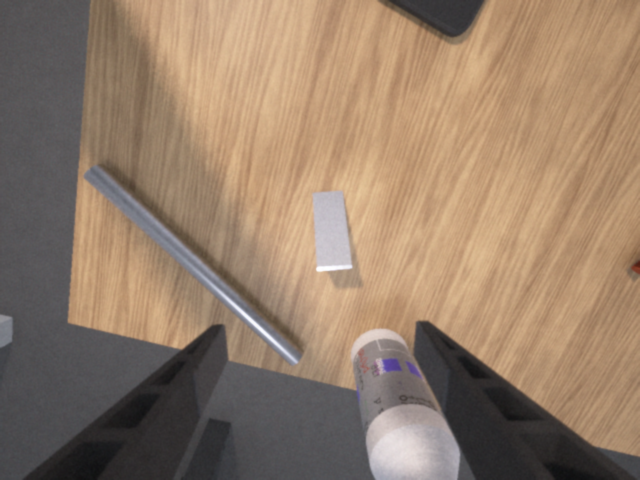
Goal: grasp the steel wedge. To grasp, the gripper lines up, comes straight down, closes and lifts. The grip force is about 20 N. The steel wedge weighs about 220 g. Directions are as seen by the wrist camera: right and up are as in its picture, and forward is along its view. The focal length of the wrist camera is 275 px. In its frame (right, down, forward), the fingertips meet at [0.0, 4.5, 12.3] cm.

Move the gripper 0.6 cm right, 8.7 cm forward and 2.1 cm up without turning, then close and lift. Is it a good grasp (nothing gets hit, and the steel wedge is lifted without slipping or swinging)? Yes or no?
No
